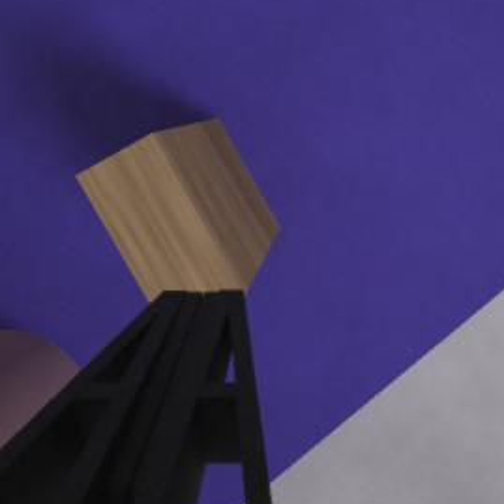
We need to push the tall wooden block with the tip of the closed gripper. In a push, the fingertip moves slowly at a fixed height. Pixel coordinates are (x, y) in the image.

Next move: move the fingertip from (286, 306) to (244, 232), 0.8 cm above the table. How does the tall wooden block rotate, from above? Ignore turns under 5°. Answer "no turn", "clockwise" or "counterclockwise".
no turn
